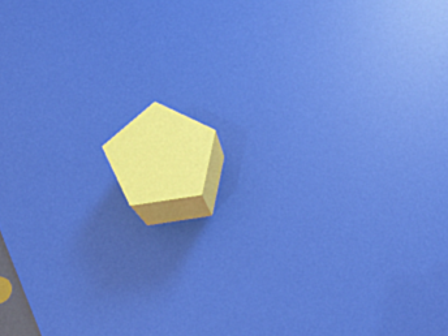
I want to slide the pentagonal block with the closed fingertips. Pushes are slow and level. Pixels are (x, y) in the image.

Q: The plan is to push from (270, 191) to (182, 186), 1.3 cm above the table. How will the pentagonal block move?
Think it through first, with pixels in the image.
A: In the image, it goes mostly left.
The center of mass is at (168, 167).
The push's line passes below the center of mass.
Pushing left, below the center of mass, turns it clockwise.
Answer: It slides, and turns clockwise by about 25° (seen from above).
